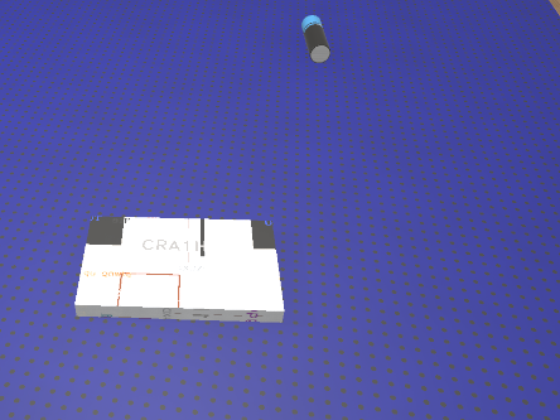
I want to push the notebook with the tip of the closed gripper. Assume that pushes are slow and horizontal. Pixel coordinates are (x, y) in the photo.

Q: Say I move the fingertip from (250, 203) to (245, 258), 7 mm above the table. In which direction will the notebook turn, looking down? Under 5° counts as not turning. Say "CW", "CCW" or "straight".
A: CW
